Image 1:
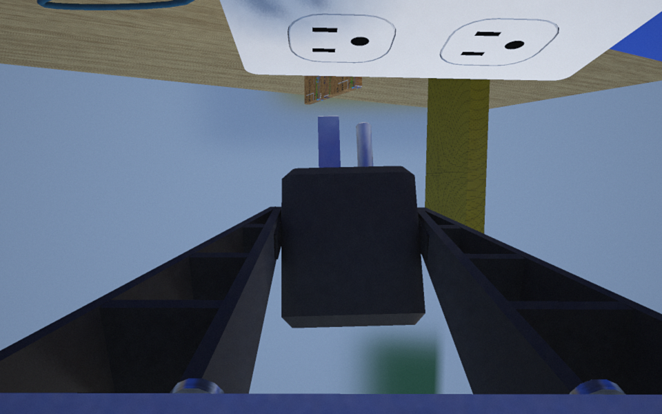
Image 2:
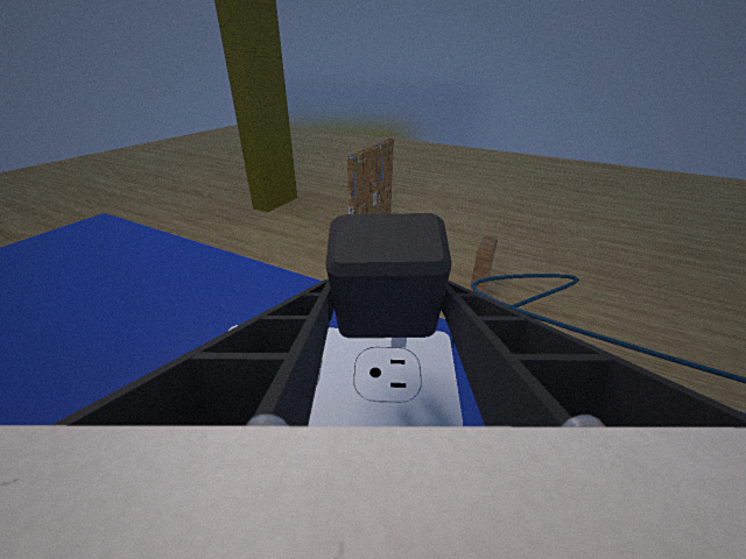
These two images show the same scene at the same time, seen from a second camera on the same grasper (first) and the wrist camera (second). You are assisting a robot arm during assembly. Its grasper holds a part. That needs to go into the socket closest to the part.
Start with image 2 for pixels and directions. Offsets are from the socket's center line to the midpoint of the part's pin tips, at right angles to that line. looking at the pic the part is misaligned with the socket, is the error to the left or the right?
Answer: to the left
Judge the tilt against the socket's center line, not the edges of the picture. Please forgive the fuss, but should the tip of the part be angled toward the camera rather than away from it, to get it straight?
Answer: Yes
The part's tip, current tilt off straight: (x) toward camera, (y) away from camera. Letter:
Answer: y
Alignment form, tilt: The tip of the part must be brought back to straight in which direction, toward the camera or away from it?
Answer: The tip must be brought back 8° toward the camera.
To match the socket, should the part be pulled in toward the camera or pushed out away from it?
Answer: Pulled in
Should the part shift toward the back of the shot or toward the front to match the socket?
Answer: Toward the front
